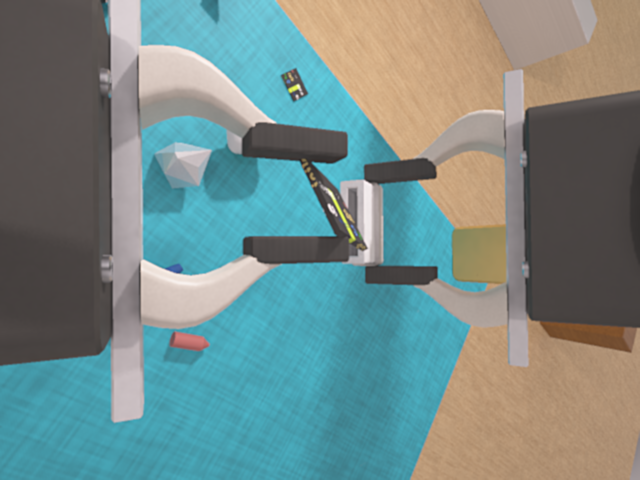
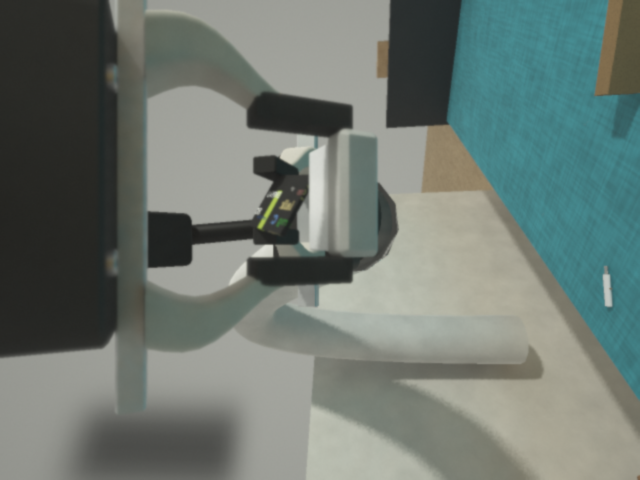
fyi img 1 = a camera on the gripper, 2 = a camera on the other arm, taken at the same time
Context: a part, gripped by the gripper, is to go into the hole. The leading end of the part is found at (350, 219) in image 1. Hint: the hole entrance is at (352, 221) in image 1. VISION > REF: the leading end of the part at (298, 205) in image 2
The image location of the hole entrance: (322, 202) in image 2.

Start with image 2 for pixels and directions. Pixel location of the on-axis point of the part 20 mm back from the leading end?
(275, 202)

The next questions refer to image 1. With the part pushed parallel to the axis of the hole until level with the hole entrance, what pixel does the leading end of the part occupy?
(360, 222)

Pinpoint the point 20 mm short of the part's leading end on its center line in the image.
(332, 204)

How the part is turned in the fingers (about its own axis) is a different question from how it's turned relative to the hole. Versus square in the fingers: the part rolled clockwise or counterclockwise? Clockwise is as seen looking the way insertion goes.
Counterclockwise

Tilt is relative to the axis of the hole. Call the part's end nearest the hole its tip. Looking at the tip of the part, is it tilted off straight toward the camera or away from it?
Away

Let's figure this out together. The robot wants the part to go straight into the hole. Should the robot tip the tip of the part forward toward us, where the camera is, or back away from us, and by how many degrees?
Forward toward us, 2 degrees.

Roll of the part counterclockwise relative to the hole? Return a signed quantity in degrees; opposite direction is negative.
+28

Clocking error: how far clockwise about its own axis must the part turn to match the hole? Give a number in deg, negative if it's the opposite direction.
+28

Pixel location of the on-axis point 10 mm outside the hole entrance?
(343, 220)

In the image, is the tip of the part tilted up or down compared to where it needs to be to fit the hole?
down

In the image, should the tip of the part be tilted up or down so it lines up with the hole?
up

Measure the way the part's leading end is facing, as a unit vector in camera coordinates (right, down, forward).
[0.34, 0.16, 0.93]

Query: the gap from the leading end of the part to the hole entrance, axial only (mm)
12

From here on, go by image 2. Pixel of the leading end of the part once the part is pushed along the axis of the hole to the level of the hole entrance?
(313, 202)

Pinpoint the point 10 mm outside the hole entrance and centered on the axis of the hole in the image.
(309, 204)

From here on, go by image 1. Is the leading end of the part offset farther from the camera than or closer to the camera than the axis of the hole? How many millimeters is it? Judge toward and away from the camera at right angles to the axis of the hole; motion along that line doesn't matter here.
3 mm closer

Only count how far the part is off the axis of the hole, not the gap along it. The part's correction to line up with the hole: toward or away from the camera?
Away

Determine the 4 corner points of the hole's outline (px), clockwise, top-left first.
(347, 188), (356, 187), (357, 256), (348, 256)
